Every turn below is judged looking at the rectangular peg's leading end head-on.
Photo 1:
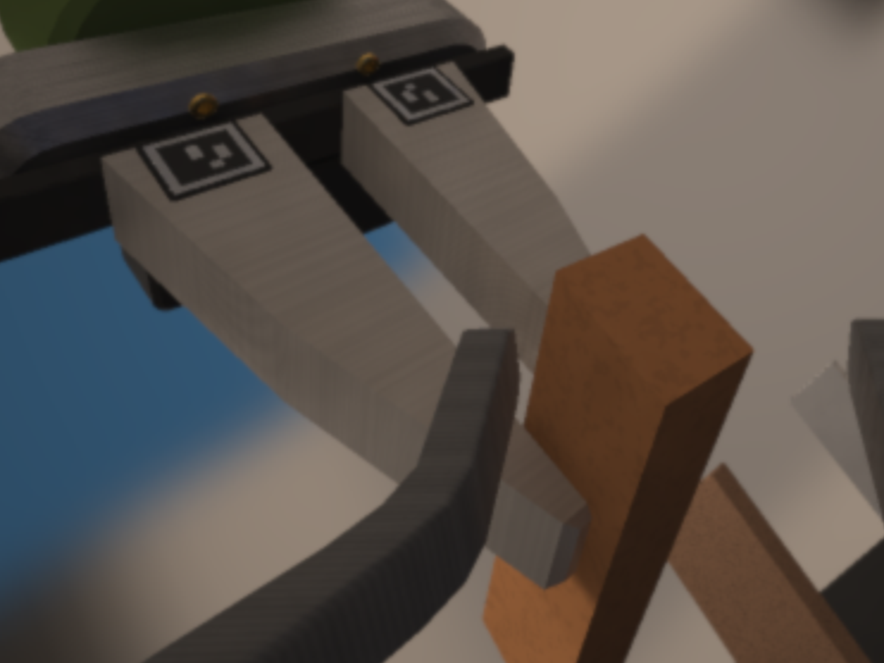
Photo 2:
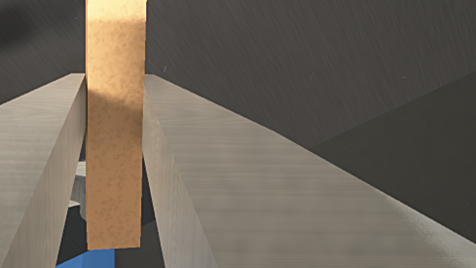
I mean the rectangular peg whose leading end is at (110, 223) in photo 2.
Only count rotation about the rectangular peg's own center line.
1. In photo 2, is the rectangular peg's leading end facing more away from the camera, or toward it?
away
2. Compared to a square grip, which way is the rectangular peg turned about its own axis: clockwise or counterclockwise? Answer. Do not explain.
clockwise
